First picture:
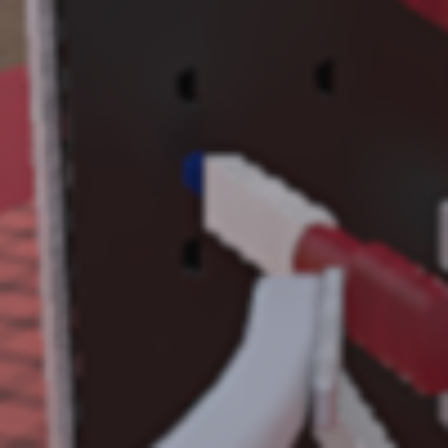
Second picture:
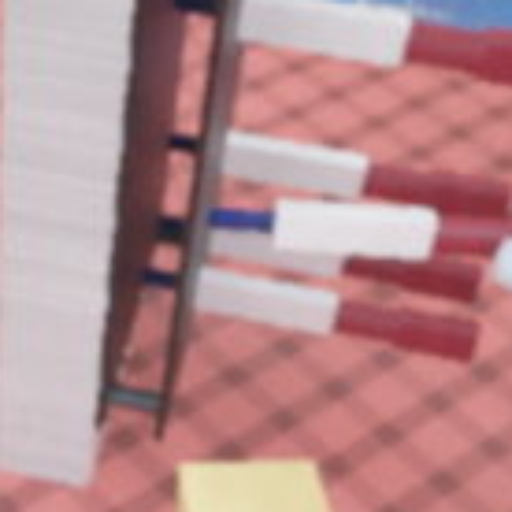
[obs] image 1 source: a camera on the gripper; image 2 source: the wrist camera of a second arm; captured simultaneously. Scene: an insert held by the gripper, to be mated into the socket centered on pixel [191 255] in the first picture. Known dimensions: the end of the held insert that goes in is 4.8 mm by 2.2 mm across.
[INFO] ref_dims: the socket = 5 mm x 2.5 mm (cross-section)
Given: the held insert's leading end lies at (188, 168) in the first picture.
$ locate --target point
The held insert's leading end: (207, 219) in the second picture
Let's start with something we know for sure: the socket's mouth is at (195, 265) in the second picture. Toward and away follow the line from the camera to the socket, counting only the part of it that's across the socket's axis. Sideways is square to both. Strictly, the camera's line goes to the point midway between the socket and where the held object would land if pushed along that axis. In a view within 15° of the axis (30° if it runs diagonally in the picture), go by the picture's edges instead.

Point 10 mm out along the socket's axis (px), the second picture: (246, 275)
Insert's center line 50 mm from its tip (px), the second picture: (475, 237)
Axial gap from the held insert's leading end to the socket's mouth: 1 mm
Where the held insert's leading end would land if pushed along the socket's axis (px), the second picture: (202, 218)
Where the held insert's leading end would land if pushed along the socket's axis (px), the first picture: (186, 166)

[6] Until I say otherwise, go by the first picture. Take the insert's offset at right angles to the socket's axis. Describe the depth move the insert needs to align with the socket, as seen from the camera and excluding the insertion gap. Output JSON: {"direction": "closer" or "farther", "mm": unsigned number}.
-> {"direction": "farther", "mm": 11}

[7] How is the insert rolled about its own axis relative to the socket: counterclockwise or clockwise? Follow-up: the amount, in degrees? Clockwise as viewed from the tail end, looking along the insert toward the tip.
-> Can't tell exactly from this view: probably between 18 degrees clockwise and 13 degrees counterclockwise. I'd look again from closer, or from another side.

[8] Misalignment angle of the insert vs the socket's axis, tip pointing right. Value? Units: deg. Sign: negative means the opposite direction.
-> -9

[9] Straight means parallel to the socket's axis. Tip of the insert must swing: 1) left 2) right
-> 2

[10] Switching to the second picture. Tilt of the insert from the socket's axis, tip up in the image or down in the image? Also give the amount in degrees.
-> Down, 7 degrees

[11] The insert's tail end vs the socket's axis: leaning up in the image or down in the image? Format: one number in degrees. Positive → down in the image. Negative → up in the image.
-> -7

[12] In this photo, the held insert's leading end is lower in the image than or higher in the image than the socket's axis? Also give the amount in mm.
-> Higher, 9 mm

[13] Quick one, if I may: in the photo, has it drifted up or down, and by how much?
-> Up, 9 mm
